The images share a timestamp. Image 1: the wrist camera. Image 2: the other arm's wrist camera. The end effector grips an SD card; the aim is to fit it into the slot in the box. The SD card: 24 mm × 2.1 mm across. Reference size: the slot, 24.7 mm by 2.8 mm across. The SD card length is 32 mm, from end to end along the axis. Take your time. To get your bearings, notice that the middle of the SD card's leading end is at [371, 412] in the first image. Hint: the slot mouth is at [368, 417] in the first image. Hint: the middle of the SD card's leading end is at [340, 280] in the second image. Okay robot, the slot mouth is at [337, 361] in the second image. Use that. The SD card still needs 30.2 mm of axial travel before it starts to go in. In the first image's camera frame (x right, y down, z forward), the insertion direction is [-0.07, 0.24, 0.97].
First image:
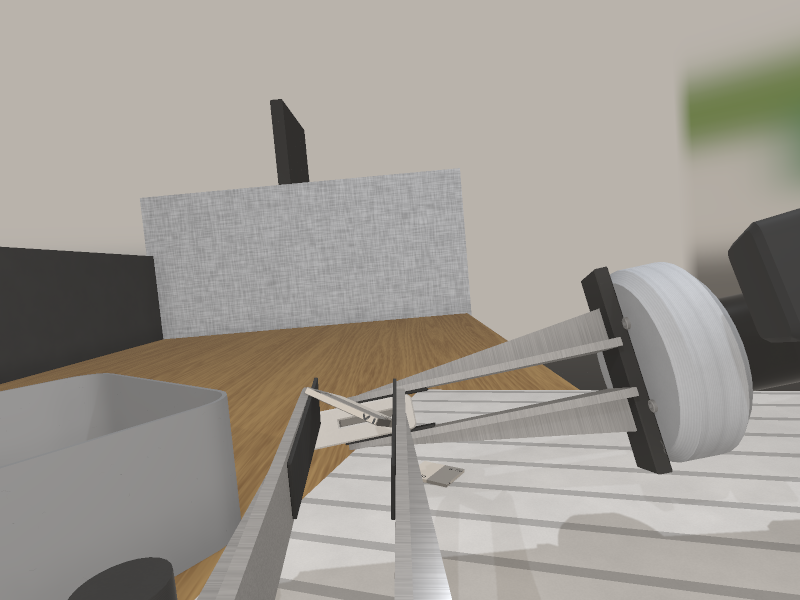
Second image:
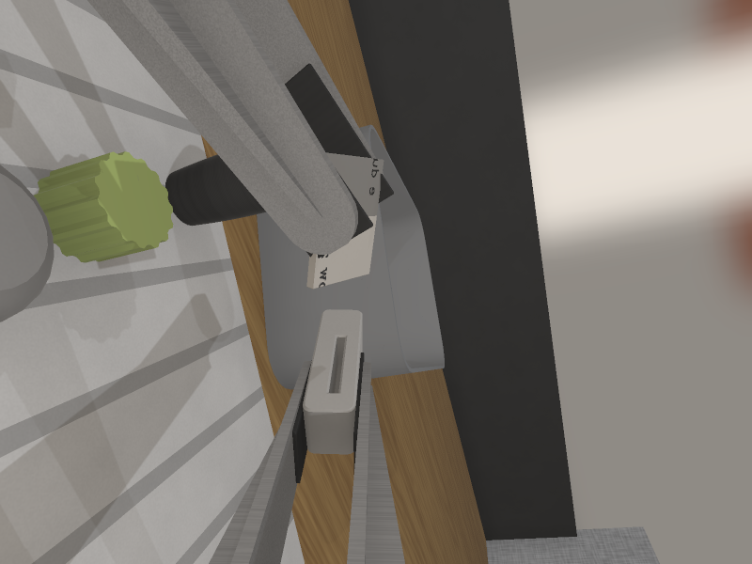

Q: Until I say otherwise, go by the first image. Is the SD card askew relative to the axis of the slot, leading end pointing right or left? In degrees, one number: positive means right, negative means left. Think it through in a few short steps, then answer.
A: Leading end at [371, 412]
30 mm back along its center line: [342, 406]
If it were straight, that would be at [371, 411]
The difference has a component of 29.6 px left
At about 3.46 px/mm, that's 29.6 / 3.46 = 8.6 mm
Its rear end leans asin(8.6 / 30) = 17° that way, so its leading end points right
Answer: +17
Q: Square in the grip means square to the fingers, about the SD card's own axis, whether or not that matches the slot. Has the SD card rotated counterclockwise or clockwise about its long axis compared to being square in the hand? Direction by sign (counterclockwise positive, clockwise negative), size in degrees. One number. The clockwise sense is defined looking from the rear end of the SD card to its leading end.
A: -22
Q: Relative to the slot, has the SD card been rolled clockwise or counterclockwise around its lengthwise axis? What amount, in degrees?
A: Clockwise, 34°
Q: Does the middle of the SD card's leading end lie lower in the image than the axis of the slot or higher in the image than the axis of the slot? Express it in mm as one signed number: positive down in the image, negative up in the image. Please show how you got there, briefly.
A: Leading end at [371, 412], slot at [368, 417]
Gap along the axis ≈ 30.2 mm
Pushed straight in, it lands at [370, 412]
Its miss has a component of 5.3 px up in the image
Scale that way ≈ 2.48 px/mm
Offset = 5.3 / 2.48 = 2.1 mm
Answer: -2.1
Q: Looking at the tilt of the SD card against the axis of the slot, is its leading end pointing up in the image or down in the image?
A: Down
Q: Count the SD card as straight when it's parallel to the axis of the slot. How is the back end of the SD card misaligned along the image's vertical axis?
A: Tilted up
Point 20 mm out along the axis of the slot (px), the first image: [368, 418]
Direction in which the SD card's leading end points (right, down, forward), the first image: [0.22, 0.29, 0.93]
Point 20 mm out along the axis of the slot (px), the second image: [335, 308]
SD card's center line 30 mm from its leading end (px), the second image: [353, 164]
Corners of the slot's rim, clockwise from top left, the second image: [336, 335], [345, 335], [338, 391], [328, 391]
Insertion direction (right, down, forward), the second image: [-0.01, 0.85, 0.53]
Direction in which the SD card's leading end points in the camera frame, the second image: [-0.13, 0.95, 0.28]
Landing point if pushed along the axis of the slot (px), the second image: [343, 364]
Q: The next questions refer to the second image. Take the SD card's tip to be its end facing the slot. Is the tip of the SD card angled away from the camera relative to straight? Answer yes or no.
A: no
